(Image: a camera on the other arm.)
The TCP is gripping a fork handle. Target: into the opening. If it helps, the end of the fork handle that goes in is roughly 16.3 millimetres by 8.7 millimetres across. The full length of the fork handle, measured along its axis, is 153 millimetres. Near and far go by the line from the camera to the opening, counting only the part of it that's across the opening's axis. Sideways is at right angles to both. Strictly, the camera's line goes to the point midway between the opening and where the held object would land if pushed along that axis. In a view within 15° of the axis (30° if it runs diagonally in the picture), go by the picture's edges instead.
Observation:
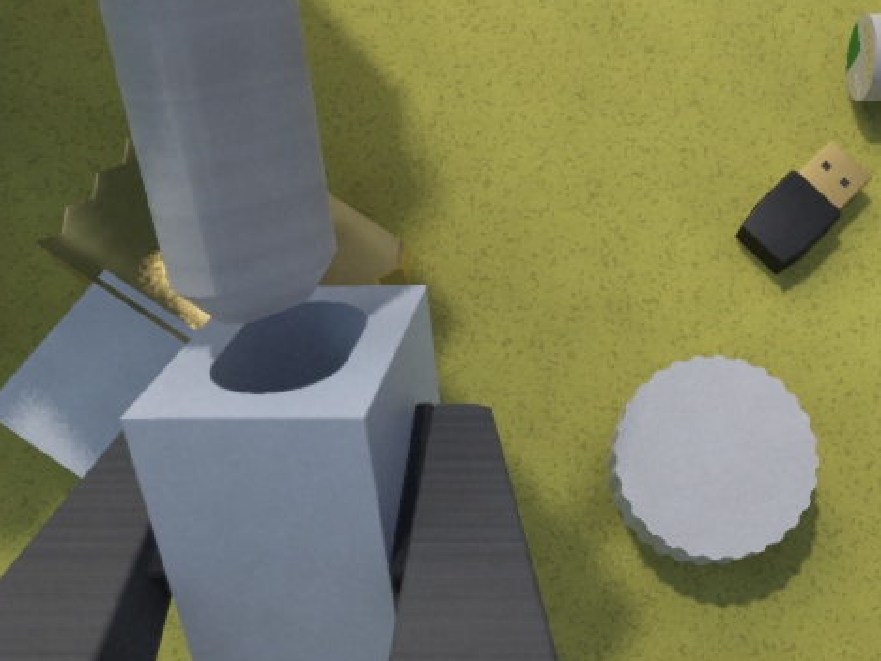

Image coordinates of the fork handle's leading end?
[264, 304]

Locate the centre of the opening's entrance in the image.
[292, 343]

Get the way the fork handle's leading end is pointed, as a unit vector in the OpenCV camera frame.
[0.02, 0.88, 0.48]

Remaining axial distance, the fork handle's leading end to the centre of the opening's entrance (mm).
4.1 mm

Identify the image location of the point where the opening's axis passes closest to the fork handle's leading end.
[285, 305]

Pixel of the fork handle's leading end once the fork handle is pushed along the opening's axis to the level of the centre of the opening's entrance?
[271, 343]

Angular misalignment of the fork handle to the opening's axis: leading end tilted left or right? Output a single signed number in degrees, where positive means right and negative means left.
0

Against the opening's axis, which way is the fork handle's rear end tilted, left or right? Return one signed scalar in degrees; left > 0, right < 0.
0

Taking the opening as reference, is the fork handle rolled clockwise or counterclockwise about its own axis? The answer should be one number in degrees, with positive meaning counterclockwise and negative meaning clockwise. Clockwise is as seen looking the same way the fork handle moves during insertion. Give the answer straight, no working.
-38

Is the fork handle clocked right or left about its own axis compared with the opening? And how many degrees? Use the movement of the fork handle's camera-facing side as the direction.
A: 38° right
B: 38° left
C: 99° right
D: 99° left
B

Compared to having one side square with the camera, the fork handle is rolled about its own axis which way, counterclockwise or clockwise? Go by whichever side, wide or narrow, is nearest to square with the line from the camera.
Counterclockwise

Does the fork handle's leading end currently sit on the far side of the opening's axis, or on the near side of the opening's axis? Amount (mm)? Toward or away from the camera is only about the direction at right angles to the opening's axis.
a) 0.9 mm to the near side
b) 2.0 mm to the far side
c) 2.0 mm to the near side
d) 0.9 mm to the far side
d
